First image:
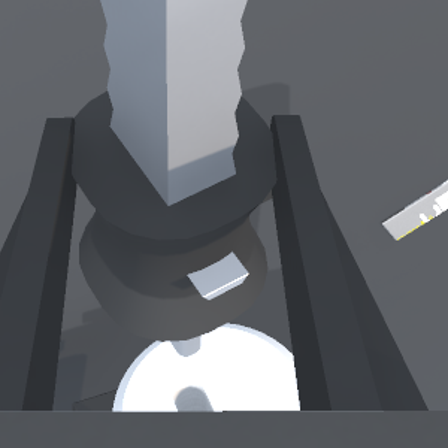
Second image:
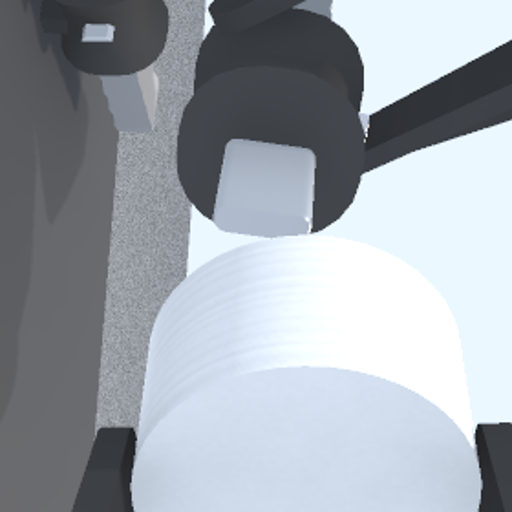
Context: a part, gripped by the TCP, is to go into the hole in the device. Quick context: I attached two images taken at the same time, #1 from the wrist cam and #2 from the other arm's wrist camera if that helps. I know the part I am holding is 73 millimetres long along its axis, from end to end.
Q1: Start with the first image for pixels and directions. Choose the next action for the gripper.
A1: Tilt the part's tail end 5° left, pivoting on its tip. Twist it 8° clockwise, as seen from its tail end. Shift the part 1.4 mm right and 5.8 mm closer to the camera. Then guide it straight in.
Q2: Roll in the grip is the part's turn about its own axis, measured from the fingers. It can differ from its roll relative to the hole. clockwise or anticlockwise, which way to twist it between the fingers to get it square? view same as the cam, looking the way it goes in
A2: clockwise
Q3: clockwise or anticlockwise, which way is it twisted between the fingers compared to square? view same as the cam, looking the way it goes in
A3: anticlockwise
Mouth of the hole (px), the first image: [200, 420]
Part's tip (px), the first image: [172, 324]
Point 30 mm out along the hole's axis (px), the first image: [183, 328]
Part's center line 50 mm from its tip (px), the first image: [171, 104]
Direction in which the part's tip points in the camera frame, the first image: [0.02, 0.66, 0.75]
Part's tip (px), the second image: [262, 223]
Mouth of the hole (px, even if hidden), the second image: [312, 334]
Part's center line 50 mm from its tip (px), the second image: [281, 67]
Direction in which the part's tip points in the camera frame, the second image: [-0.04, 0.62, -0.78]
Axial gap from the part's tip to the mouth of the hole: 21.7 mm
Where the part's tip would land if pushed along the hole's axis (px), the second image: [258, 334]
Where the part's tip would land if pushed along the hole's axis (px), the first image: [185, 389]
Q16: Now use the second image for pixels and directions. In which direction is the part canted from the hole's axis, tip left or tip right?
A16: Left
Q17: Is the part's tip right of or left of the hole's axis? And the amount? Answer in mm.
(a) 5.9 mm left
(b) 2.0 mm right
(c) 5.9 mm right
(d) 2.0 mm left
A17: a
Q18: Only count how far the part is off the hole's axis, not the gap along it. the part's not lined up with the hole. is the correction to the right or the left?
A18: to the right
